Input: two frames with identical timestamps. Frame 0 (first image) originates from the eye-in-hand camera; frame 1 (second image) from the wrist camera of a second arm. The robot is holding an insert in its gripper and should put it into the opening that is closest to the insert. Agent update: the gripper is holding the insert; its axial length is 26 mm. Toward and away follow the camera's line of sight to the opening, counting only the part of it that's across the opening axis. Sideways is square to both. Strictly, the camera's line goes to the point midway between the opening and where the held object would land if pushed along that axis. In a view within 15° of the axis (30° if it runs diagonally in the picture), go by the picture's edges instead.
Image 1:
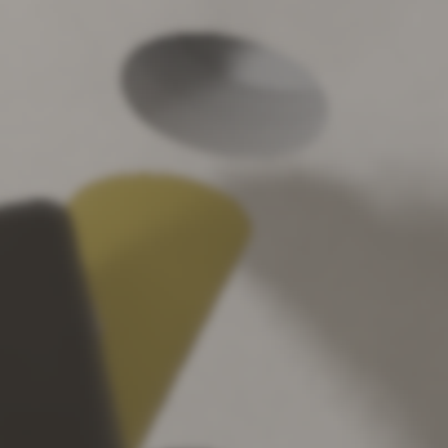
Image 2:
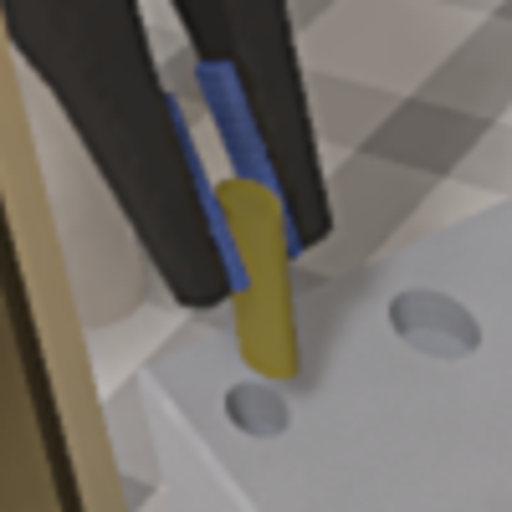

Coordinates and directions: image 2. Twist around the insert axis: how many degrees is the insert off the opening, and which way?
10°, counterclockwise
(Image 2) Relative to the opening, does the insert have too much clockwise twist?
No.
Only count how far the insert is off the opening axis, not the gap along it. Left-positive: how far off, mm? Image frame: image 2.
-3 mm
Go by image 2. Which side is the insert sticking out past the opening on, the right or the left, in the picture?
right
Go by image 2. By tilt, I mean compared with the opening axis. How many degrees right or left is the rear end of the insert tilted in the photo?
2° right.
